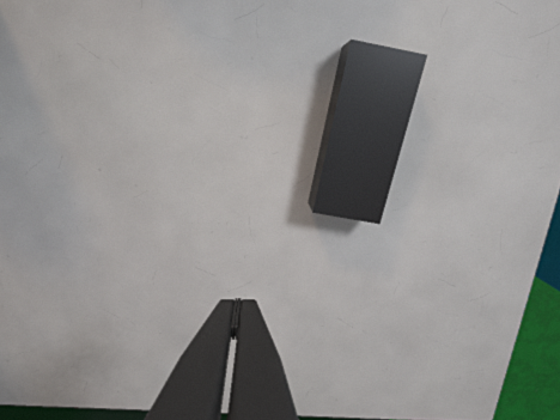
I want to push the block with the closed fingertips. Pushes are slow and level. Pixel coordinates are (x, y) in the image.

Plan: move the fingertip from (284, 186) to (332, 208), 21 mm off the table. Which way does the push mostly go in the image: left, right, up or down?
right

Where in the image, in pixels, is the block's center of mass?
(361, 136)

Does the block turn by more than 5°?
Yes
